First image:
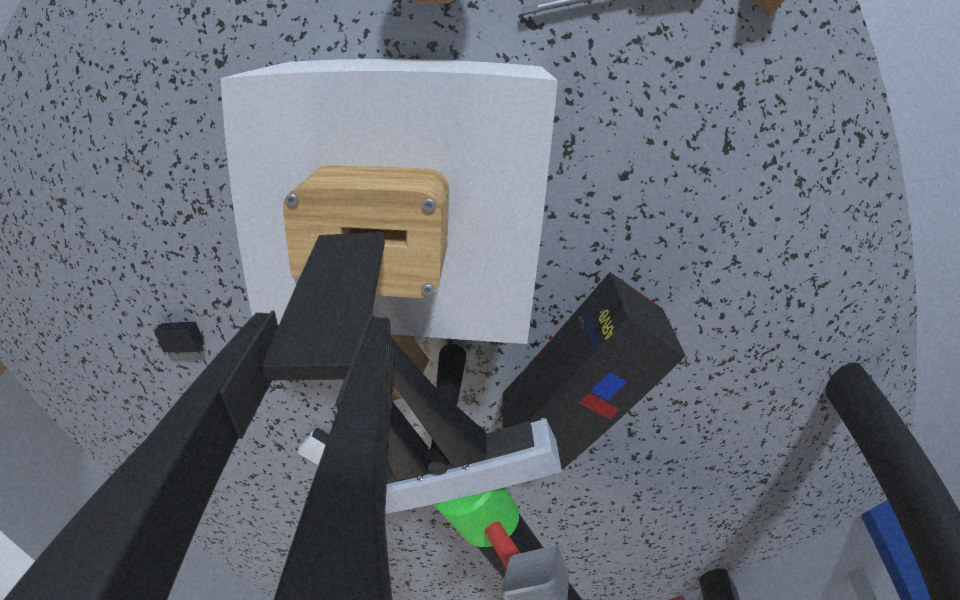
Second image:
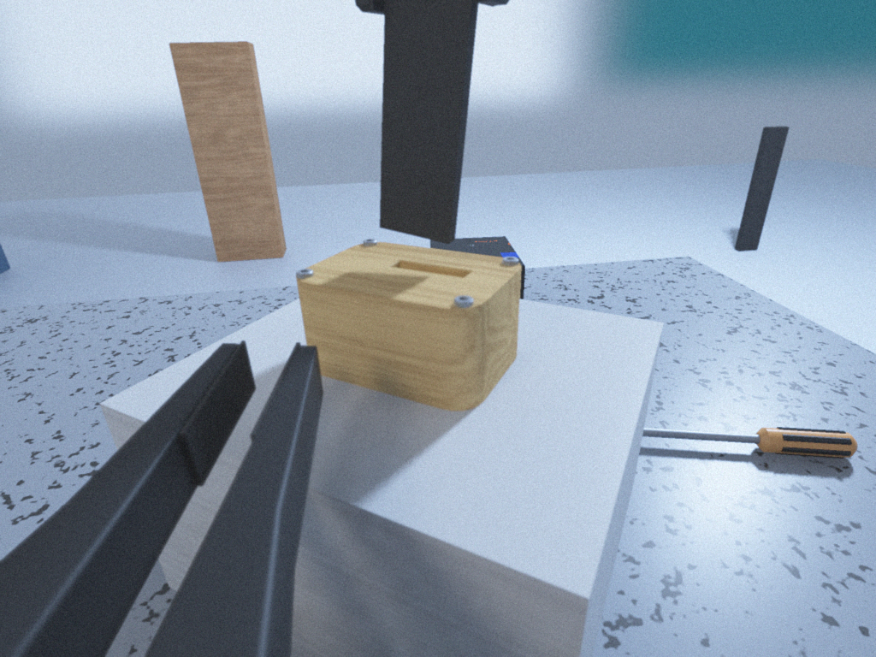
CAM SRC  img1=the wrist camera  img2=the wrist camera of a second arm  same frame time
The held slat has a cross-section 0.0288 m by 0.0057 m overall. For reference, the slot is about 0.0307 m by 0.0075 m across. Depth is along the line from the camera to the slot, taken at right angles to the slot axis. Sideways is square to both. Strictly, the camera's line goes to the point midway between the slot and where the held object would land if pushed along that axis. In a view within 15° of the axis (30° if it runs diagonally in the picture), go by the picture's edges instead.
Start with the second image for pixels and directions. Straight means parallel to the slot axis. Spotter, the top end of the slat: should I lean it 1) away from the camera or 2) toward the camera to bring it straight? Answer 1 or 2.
1
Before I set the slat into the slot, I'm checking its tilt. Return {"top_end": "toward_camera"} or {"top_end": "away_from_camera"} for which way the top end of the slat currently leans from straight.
{"top_end": "toward_camera"}
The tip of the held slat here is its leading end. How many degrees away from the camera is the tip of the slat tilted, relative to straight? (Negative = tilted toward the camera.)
4°
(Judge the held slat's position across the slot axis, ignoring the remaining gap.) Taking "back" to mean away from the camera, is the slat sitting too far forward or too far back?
too far back
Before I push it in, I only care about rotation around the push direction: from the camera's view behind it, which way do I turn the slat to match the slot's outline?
Clockwise
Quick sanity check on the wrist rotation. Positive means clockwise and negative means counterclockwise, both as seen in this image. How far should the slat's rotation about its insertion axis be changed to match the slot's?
3°
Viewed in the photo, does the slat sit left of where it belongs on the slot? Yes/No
Yes
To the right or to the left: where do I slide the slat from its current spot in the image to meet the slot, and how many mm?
To the right, 4 mm
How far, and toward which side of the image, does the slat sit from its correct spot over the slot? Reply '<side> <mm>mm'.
left 4mm
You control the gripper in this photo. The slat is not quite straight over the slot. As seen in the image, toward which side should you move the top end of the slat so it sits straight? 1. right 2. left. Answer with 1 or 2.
2
